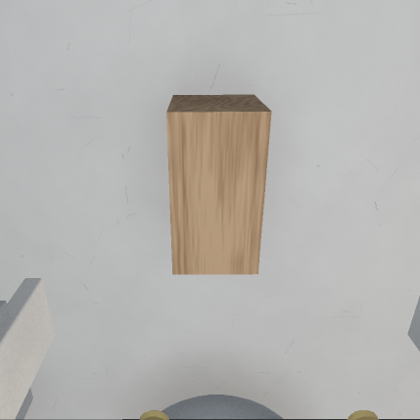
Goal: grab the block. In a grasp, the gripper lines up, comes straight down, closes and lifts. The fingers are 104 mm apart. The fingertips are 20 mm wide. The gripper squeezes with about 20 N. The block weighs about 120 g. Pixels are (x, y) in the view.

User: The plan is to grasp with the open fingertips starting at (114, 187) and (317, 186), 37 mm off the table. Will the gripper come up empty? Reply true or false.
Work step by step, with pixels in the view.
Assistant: Way in: clear.
The fingers overlap it by 19 mm from their tips.
Width at the pads: 44 mm
Once gripped, the pads press on it head-on.
Weight: about 120 g
Center of mass: (214, 182), 1 mm horizontally from the middle of where it's gripped
The pads can hold that.
Answer: false
